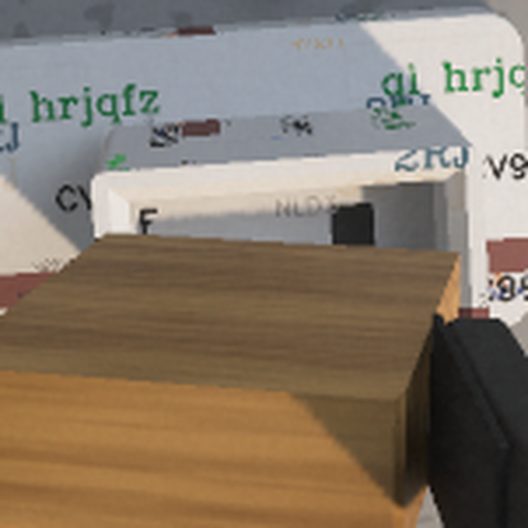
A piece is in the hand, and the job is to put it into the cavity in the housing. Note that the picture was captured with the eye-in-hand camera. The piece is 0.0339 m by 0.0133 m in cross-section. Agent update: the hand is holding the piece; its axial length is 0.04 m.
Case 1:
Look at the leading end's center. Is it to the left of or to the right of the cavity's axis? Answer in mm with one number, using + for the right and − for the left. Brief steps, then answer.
Leading end at [280, 308], cavity at [292, 260]
Gap along the axis ≈ 27.8 mm
Pushed straight in, it lands at [268, 241]
Its miss has a component of 23.9 px to the left
Scale that way ≈ 8.94 px/mm
Offset = 23.9 / 8.94 = 2.7 mm
So: -2.7

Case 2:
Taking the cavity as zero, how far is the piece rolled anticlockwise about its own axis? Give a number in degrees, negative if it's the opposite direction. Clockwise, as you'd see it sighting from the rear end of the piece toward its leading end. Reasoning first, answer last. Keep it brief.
Across its leading end, its midline runs from [117, 297] to [451, 319]
Matched to the cavity, that would run from [117, 308] to [451, 307]
So it's rolled about 4° clockwise
So: -4

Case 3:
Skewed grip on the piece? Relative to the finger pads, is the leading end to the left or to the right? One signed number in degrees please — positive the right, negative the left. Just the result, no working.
14

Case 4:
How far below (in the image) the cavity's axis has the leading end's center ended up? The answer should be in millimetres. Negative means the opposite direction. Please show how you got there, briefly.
Leading end at [280, 308], cavity at [292, 260]
Gap along the axis ≈ 27.8 mm
Pushed straight in, it lands at [268, 241]
Its miss has a component of 19.5 px toward the top of the picture
Scale that way ≈ 8.72 px/mm
Offset = 19.5 / 8.72 = 2.2 mm
So: -2.2

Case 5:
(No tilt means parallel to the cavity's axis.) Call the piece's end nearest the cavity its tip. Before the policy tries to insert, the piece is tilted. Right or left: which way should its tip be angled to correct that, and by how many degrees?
Left, 14 degrees

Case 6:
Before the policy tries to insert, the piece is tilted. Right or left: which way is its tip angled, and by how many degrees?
Right, 14 degrees

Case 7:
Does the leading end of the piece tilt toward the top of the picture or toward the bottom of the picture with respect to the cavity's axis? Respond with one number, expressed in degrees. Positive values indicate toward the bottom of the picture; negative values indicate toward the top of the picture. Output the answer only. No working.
-1
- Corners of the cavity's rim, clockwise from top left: [127, 205], [448, 182], [454, 314], [138, 337]
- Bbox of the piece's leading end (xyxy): [116, 237, 453, 380]
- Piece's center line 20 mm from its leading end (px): [233, 374]
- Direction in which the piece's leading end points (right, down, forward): [0.23, -0.17, 0.96]
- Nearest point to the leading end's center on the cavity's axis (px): [308, 330]
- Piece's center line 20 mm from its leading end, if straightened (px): [292, 372]
